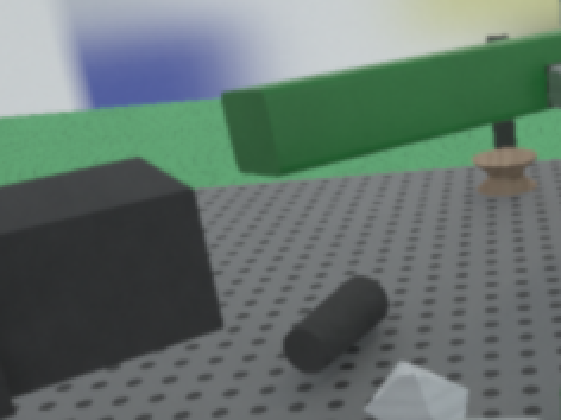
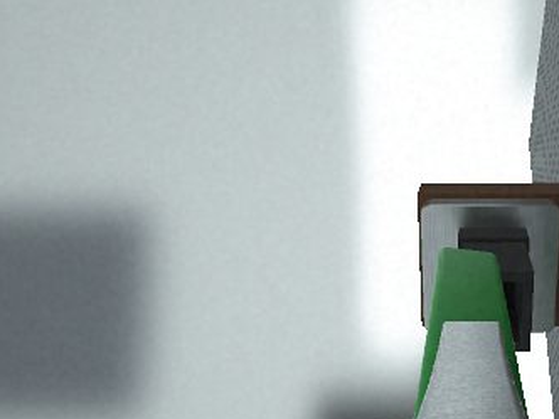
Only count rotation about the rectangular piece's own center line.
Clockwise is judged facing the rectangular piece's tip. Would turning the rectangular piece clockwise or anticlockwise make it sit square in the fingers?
clockwise
